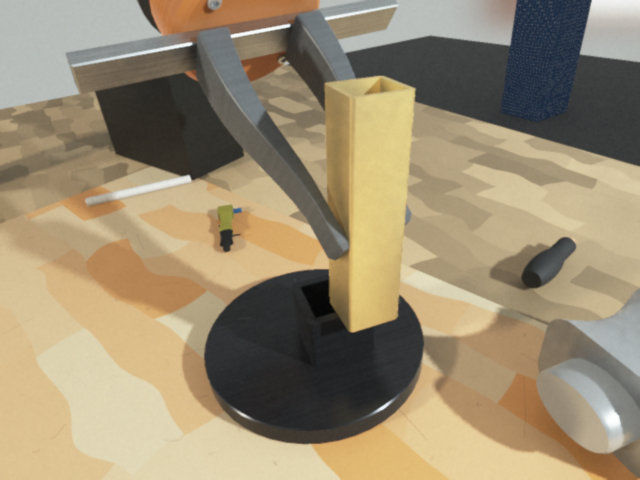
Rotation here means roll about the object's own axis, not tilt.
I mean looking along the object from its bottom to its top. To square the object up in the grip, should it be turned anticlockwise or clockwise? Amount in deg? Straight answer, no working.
clockwise, 11 deg

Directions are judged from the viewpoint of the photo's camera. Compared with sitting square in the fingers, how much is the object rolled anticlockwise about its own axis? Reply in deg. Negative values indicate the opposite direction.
-11
